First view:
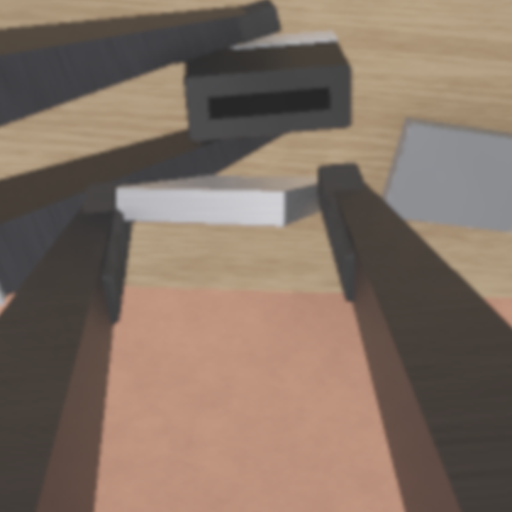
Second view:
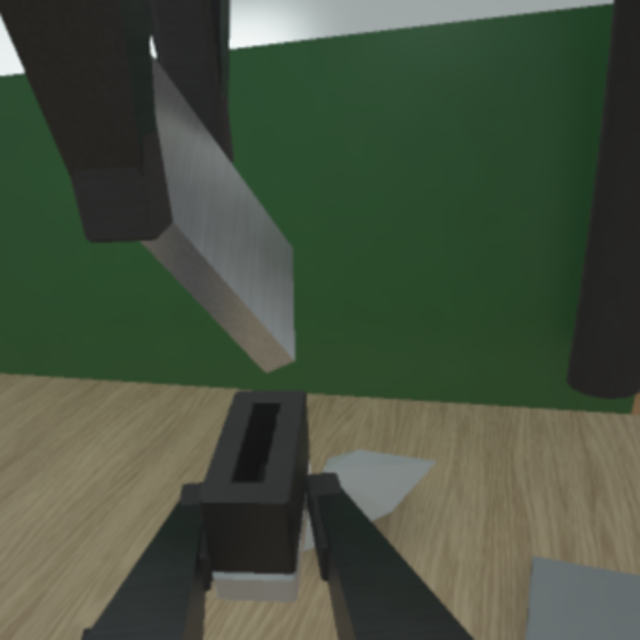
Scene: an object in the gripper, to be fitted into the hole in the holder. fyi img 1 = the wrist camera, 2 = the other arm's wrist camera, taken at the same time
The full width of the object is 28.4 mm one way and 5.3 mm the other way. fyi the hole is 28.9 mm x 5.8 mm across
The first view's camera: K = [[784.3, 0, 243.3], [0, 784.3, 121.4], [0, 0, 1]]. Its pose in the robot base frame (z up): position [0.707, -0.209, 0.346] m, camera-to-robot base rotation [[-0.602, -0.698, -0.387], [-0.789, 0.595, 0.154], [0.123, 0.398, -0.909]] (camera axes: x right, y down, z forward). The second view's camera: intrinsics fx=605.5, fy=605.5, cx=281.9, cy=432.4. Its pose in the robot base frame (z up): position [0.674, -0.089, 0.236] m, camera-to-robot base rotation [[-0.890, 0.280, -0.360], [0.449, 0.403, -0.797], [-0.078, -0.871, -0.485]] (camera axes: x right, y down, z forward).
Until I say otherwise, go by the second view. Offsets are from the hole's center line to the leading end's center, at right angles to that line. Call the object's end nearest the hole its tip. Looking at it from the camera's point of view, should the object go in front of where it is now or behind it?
behind
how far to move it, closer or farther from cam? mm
farther, 3.1 mm
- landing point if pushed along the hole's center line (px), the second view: (291, 443)
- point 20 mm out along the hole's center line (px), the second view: (248, 347)
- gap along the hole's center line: 28.3 mm
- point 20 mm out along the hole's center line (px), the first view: (277, 141)
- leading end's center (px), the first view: (273, 189)
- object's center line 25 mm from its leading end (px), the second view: (188, 194)
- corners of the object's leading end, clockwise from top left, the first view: (210, 175), (341, 177), (341, 203), (210, 200)
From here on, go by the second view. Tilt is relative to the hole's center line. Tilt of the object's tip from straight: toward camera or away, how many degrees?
Away, 17°
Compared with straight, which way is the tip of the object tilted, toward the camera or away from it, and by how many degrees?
Away from the camera, 17°
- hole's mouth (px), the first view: (269, 104)
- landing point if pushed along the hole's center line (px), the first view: (263, 131)
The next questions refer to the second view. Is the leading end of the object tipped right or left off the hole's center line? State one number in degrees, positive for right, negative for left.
29
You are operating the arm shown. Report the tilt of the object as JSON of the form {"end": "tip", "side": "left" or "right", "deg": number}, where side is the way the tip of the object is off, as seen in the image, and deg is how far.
{"end": "tip", "side": "right", "deg": 29}
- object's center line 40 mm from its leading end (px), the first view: (201, 205)
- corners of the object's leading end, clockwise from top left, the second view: (268, 261), (293, 248), (295, 361), (266, 373)
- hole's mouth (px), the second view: (258, 437)
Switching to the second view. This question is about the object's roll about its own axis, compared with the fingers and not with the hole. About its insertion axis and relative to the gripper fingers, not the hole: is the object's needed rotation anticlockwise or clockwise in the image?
anticlockwise
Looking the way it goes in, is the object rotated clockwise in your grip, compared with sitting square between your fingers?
Yes
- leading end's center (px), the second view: (280, 306)
